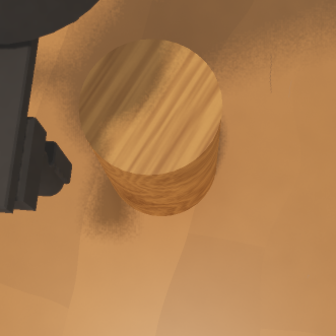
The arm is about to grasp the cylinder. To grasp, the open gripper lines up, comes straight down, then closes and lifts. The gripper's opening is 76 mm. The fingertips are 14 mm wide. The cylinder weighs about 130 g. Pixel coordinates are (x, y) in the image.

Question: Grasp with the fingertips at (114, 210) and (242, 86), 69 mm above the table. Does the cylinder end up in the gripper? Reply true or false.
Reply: true
